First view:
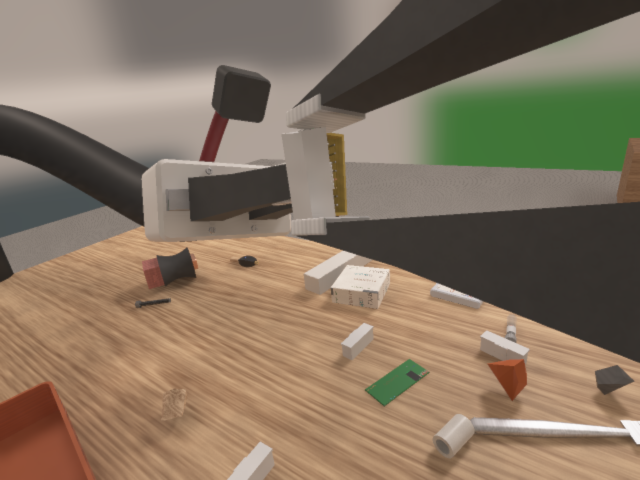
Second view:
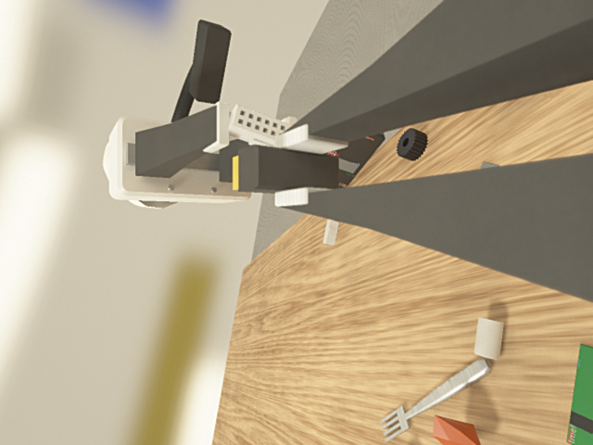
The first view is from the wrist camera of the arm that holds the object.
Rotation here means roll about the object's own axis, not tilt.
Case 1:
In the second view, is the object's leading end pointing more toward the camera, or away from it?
toward
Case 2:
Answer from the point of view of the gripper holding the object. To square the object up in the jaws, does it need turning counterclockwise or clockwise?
clockwise
